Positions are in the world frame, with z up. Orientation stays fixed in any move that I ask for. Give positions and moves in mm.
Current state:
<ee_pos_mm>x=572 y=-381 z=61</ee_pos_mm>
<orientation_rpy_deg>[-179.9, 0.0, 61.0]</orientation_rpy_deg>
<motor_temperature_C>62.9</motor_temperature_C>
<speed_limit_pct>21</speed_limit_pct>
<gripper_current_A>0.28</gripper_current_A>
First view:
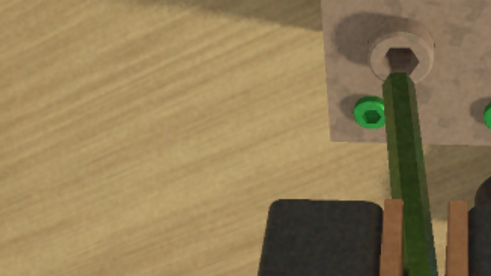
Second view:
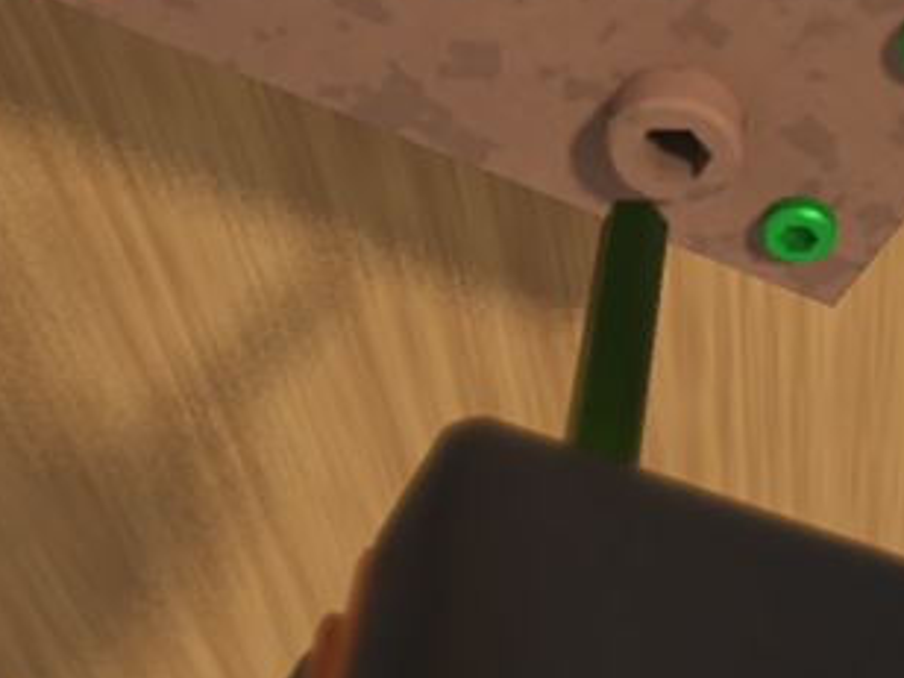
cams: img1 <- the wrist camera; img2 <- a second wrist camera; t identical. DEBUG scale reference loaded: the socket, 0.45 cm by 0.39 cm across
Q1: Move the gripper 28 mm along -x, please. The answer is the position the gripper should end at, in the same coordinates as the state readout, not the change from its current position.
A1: x=544 y=-381 z=61
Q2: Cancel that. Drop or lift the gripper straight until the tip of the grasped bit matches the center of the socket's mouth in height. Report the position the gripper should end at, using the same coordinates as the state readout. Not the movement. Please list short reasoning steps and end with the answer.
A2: Now at x=572 y=-381 z=61
Move by x=0 y=0 z=-6
x: 572 + 0 = 572
y: -381 + 0 = -381
z: 61 - 6 = 55
Final answer: x=572 y=-381 z=55
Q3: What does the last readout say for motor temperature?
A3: 62.9 C
